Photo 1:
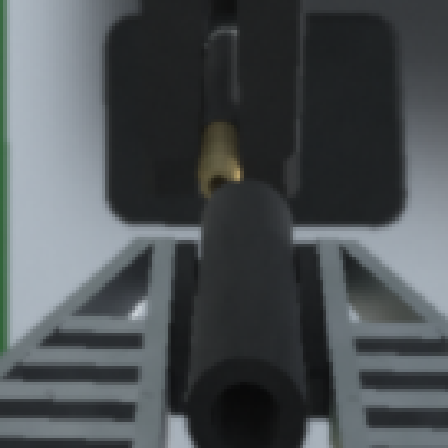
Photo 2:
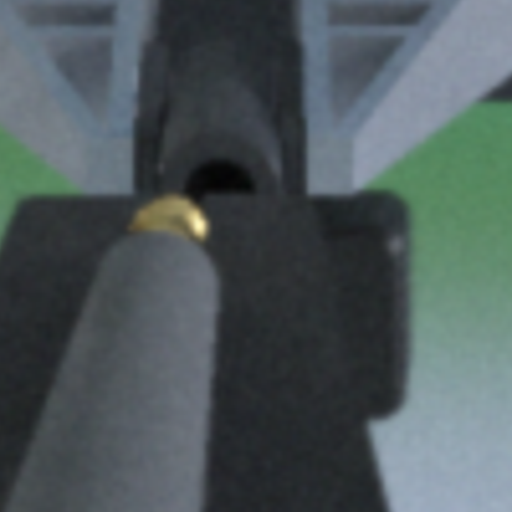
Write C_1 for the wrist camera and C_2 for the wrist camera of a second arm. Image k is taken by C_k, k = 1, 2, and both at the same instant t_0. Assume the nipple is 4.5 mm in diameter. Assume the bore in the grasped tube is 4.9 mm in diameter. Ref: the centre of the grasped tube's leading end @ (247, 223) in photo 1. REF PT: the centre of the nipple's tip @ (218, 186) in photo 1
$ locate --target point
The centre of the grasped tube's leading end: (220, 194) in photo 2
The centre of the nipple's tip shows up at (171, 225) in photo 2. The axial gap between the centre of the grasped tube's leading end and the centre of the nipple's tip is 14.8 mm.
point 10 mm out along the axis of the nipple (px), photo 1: (217, 209)
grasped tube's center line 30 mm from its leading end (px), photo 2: (220, 110)
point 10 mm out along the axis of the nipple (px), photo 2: (176, 204)
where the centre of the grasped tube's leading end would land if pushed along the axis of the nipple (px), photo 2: (217, 223)
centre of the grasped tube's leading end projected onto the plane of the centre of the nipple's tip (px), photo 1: (246, 187)
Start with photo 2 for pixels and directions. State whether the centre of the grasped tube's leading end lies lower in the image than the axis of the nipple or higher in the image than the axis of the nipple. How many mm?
higher, 0.1 mm
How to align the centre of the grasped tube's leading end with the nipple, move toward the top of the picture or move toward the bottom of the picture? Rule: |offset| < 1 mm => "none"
none
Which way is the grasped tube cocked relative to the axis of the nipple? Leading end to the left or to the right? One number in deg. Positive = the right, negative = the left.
1
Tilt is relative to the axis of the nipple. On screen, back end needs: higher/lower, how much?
Lower, 6°
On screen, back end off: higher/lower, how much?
Higher, 6°
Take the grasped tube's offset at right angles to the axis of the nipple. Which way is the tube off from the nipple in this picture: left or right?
right
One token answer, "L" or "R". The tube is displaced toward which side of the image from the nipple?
R
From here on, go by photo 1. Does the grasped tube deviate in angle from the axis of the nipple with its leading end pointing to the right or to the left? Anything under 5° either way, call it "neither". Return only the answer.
neither
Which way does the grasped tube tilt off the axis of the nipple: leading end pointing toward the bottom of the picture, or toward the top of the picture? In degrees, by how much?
up, 6°
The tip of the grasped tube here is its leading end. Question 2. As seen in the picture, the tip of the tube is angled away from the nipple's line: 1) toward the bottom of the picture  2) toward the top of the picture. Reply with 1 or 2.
2
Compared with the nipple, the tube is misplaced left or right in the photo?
Right
